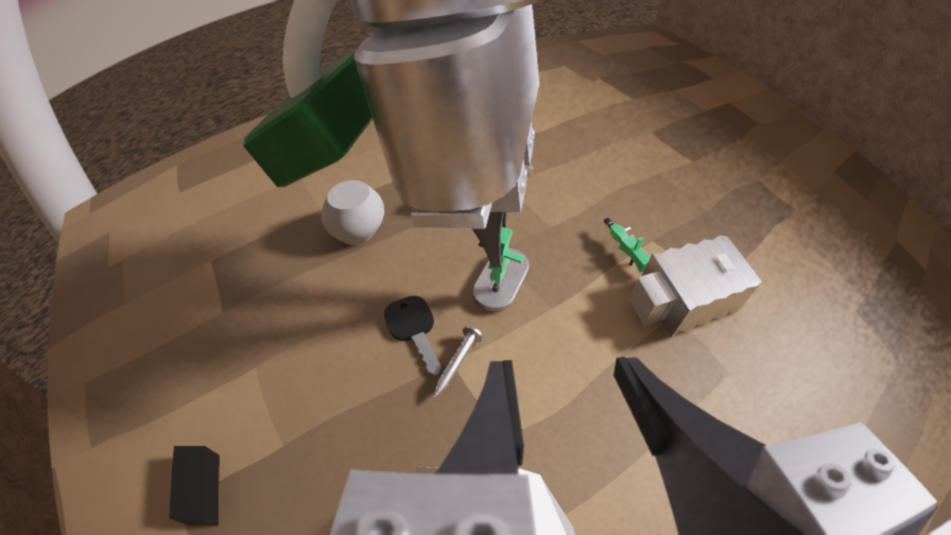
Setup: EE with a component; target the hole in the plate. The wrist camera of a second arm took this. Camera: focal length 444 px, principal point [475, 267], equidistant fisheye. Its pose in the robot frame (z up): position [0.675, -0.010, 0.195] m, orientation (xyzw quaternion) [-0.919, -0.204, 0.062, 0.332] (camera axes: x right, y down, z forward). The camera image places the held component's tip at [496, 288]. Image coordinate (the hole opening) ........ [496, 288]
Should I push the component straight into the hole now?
Yes. It's lined up and straight, so slide it straight in.
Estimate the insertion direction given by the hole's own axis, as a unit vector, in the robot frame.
[0.00, 0.00, -1.00]
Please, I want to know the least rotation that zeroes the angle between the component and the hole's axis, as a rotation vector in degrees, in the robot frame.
[0, 0, 0]
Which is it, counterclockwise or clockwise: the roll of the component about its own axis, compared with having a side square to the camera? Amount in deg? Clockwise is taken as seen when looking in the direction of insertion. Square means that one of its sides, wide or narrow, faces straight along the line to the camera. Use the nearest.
Hard to tell from this view: probably between 28° clockwise and 9° counterclockwise. A closer look or another angle would help.
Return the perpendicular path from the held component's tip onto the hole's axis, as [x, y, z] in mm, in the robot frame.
[0.0, 0.0, 0.0]
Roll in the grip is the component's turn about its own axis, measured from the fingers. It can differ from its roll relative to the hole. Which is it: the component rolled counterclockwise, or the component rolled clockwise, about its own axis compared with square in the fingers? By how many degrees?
Hard to tell from this view: somewhere between 42° clockwise and 5° clockwise. I'd look again from closer, or from another side.
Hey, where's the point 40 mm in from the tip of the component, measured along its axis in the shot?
[501, 236]
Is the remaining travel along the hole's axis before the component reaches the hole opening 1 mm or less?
Yes
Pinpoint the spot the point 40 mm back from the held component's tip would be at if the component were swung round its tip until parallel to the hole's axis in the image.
[500, 236]
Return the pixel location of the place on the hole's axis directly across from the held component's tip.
[496, 288]
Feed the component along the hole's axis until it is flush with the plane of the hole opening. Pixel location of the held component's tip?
[496, 288]
